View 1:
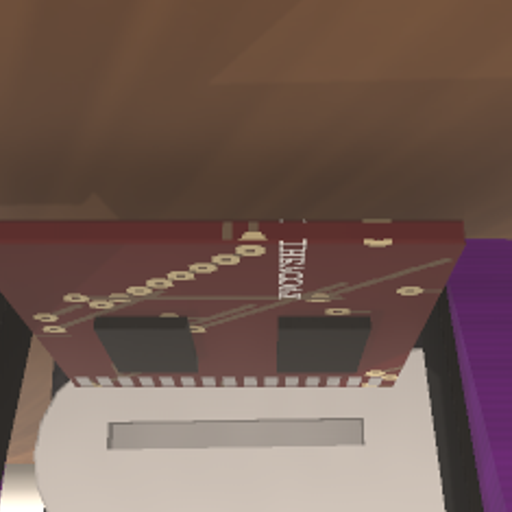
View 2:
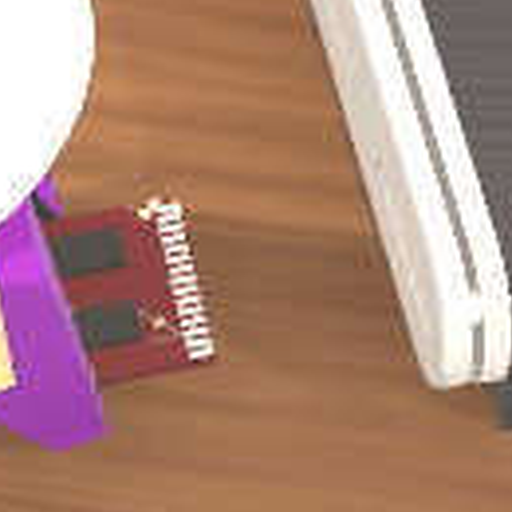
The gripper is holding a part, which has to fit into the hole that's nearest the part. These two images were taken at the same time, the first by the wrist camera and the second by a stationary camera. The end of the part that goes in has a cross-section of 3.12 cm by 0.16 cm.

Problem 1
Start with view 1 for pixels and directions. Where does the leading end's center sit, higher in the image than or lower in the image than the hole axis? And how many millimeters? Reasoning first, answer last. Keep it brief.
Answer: Leading end at (234,379), hole at (235,433)
Gap along the axis ≈ 30.8 mm
Pushed straight in, it lands at (246,406)
Its miss has a component of 27.5 px up in the image
Scale that way ≈ 8.09 px/mm
Offset = 27.5 / 8.09 = 3.4 mm
Answer: Higher, 3.4 mm
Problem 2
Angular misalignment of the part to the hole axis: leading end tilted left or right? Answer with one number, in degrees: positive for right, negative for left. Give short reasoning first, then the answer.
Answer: Leading end at (234,379)
30 mm back along its center line: (220,277)
If it were straight, that would be at (212,329)
The difference has a component of 7.1 px right
At about 14.31 px/mm, that's 7.1 / 14.31 = 0.5 mm
Its rear end leans asin(0.5 / 30) = 1° that way, so its leading end points left
Answer: -1
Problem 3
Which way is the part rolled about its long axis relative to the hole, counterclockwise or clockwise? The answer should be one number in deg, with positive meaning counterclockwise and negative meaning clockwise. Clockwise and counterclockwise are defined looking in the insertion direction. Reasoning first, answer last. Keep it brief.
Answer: Across its leading end, its midline runs from (76,379) to (392,379)
Matched to the hole, that would run from (76,381) to (392,376)
So it's rolled about 1° clockwise
Answer: -1
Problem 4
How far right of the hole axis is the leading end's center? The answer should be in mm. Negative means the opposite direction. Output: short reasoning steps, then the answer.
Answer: Leading end at (234,379), hole at (235,433)
Gap along the axis ≈ 30.8 mm
Pushed straight in, it lands at (246,406)
Its miss has a component of 10.6 px right
Scale that way ≈ 7.73 px/mm
Offset = 10.6 / 7.73 = 1.4 mm
Answer: 1.4
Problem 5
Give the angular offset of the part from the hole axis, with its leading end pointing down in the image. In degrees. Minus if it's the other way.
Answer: 7
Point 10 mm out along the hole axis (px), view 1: (231,428)
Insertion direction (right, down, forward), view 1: [0.02, 0.35, 0.94]
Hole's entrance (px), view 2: (401,244)
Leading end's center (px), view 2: (197,278)
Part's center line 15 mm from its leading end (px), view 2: (99,297)
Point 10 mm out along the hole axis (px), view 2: (336,252)
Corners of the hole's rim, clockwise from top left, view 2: (377,154), (428,321), (426,336), (375,168)
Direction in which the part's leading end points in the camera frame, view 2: [0.98, -0.19, 0.05]
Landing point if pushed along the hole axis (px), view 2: (397,251)
